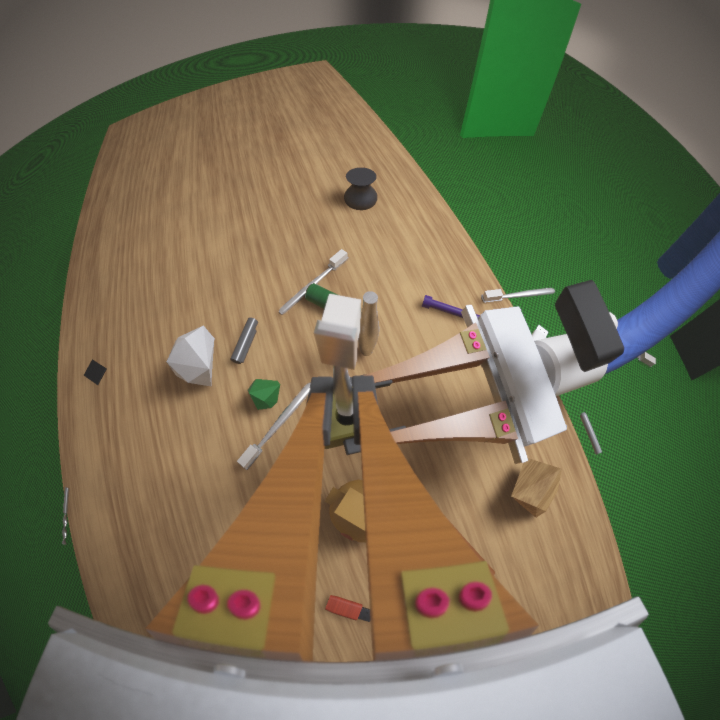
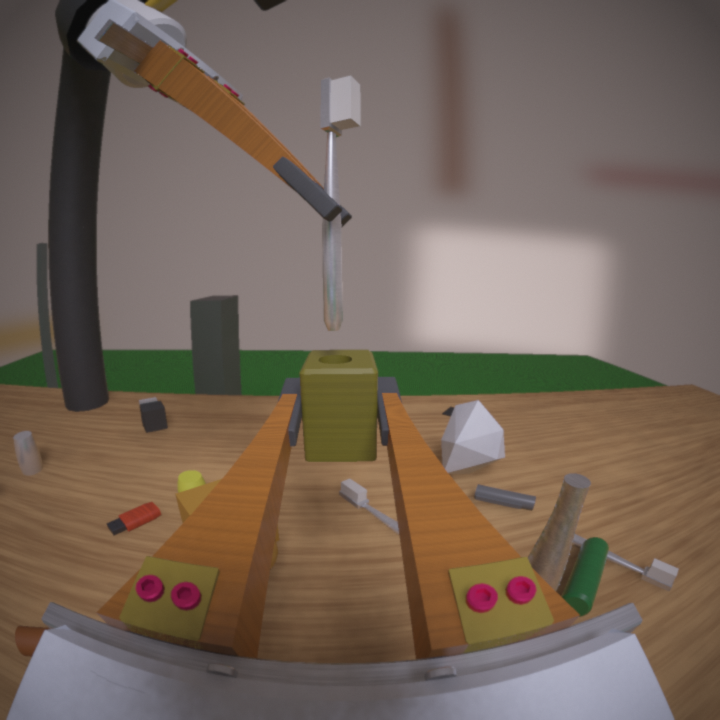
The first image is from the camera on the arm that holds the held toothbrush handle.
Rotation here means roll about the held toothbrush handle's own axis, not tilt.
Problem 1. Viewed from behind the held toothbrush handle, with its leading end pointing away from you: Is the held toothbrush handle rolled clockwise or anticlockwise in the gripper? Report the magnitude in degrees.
clockwise, 14°
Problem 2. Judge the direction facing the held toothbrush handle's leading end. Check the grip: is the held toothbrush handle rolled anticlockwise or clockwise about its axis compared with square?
anticlockwise
